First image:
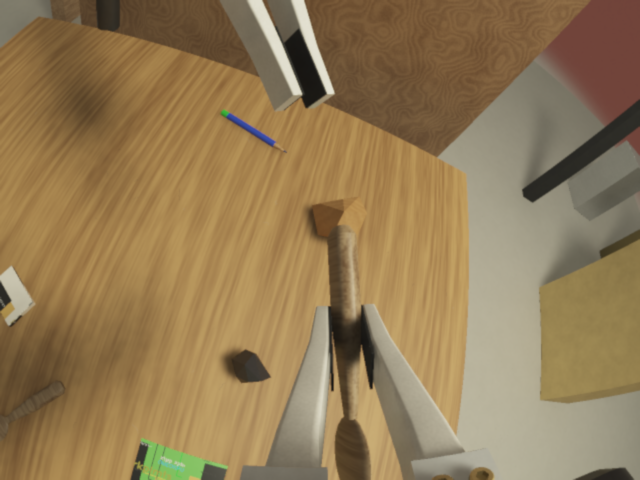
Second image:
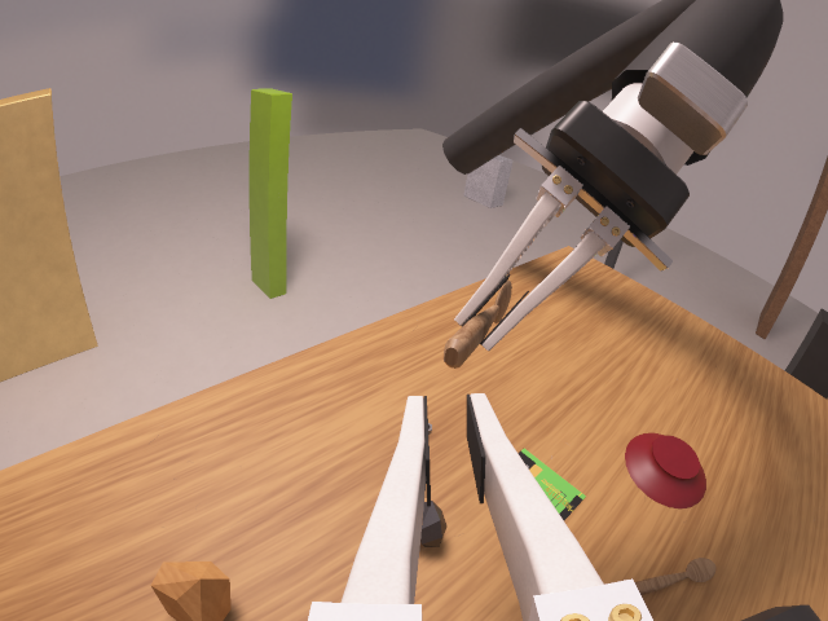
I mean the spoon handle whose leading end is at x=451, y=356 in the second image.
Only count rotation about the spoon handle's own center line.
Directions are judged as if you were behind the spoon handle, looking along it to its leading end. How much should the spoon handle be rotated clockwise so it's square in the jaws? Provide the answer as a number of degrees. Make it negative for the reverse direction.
-29
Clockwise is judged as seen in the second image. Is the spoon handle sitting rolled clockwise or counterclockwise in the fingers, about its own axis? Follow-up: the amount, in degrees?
Counterclockwise, 29°
